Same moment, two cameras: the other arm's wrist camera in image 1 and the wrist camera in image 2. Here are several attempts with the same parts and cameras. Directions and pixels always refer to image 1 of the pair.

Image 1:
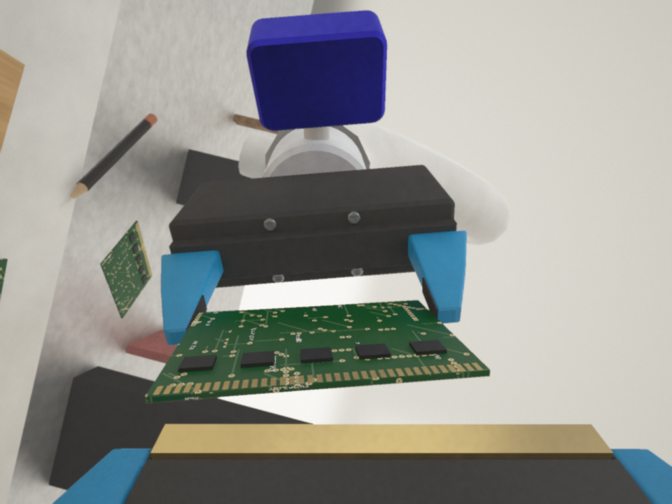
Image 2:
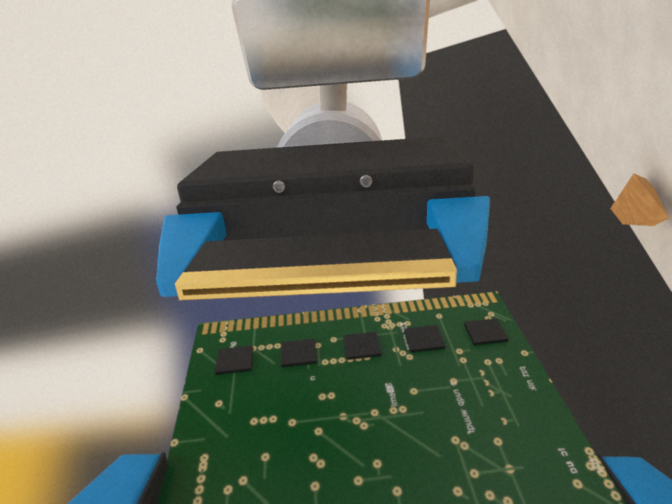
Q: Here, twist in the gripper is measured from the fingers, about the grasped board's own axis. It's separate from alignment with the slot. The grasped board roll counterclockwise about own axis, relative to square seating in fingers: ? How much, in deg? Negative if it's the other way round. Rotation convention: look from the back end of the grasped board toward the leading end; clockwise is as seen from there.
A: 3
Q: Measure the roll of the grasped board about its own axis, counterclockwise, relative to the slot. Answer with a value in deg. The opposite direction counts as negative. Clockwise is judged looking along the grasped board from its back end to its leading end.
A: -1
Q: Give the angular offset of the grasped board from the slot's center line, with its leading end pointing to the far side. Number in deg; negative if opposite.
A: -10
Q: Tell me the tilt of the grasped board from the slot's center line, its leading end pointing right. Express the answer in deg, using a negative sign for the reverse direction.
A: 7
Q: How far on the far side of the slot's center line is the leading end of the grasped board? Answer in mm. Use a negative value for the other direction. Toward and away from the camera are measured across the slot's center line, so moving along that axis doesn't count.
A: -1.1
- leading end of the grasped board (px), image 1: (325, 386)
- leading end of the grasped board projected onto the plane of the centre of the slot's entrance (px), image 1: (323, 431)

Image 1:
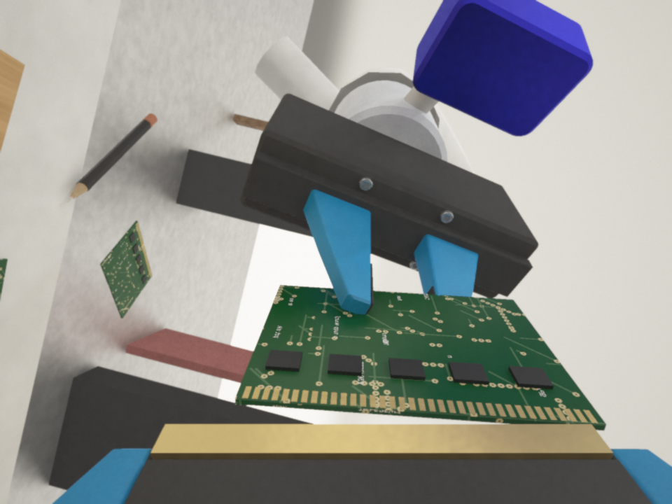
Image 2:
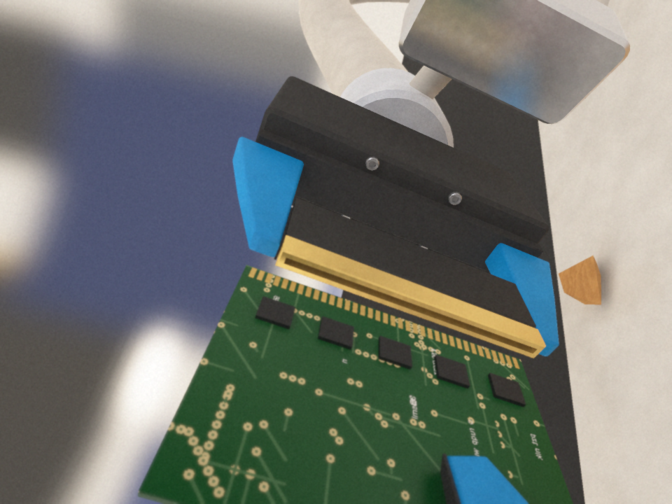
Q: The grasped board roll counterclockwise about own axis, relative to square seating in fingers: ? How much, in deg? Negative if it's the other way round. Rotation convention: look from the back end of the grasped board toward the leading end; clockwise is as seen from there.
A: -20
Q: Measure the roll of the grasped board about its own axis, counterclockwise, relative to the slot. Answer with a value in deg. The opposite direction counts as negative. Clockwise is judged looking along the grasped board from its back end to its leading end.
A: 3
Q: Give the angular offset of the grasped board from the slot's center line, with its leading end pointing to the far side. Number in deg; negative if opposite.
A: -1
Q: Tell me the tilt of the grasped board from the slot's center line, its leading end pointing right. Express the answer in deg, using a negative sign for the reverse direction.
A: -3
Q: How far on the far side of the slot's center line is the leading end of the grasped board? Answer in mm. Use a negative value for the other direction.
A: 2.6
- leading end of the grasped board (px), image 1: (418, 415)
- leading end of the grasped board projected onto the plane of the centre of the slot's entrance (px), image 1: (424, 437)

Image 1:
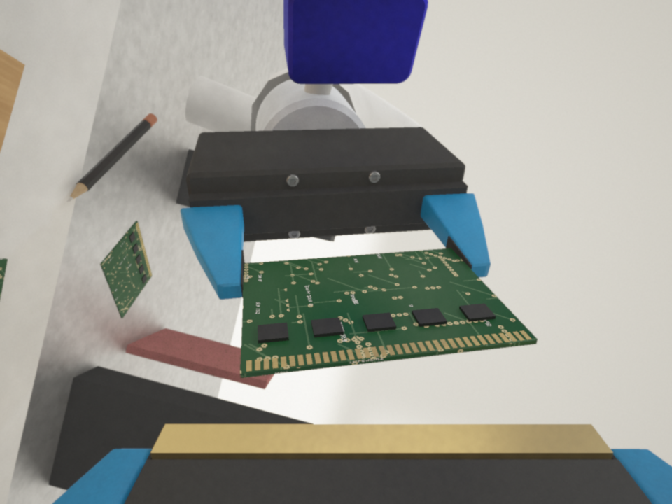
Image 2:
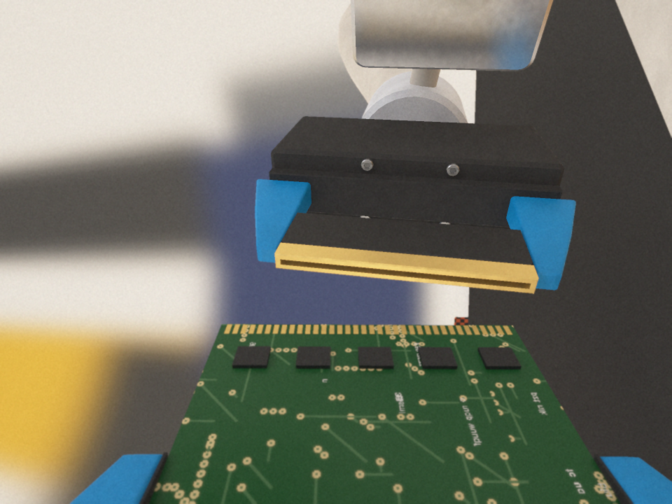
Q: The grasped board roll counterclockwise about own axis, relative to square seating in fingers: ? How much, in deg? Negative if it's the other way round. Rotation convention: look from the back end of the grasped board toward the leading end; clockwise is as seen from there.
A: 0
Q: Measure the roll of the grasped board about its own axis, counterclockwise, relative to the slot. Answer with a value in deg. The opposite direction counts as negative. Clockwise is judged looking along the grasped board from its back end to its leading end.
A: 0
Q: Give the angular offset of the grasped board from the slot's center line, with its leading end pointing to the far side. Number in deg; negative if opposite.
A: 7
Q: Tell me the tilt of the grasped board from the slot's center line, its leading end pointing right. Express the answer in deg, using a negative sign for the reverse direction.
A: 9
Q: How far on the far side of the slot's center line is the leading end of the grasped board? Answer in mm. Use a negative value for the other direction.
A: 1.7
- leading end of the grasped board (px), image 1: (397, 358)
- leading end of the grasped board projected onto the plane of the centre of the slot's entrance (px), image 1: (415, 435)
